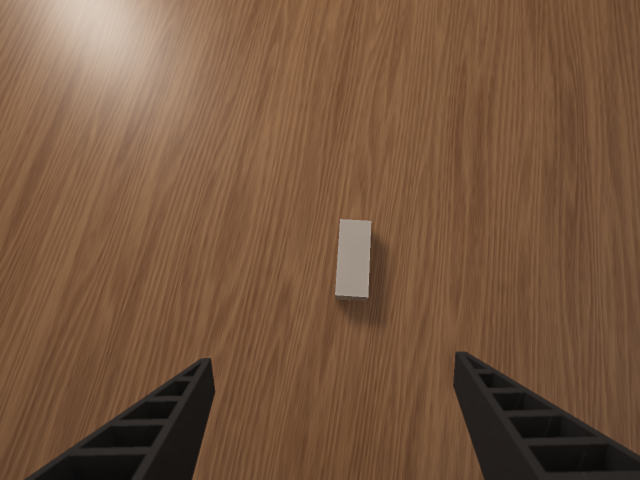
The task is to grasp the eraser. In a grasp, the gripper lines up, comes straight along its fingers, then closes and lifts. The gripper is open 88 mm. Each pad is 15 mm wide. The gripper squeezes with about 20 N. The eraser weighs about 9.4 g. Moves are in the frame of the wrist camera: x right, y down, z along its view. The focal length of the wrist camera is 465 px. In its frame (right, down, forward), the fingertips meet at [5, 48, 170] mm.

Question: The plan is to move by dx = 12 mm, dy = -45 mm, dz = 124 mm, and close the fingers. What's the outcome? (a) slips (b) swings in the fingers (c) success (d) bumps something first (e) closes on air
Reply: a

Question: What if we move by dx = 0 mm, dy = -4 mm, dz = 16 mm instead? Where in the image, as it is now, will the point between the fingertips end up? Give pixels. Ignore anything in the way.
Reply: [332, 349]

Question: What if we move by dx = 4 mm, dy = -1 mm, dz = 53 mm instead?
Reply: [338, 337]

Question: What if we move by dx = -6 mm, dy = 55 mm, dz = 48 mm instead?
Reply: [316, 460]
